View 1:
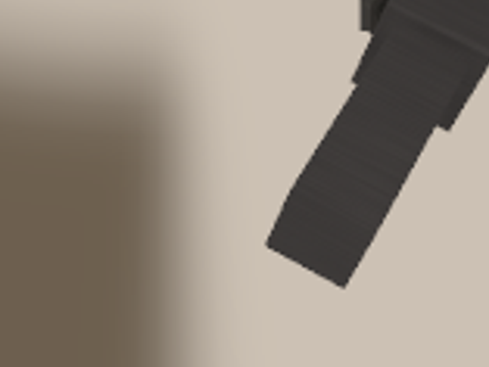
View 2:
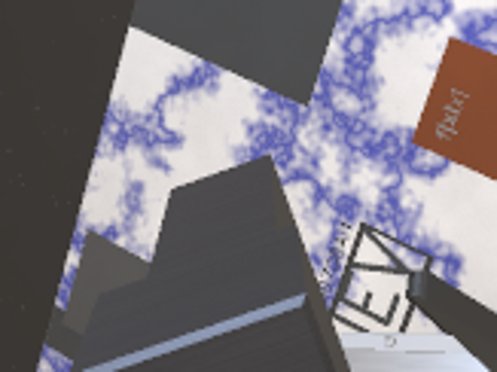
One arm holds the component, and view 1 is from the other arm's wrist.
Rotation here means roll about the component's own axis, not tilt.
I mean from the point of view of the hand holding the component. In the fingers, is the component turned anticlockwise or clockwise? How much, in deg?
Anticlockwise, 22°
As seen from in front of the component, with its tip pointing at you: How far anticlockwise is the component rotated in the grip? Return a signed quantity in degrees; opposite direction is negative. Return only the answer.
-22
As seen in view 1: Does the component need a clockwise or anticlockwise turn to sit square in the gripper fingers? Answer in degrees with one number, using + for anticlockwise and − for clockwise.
22
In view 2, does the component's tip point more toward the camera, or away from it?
Away
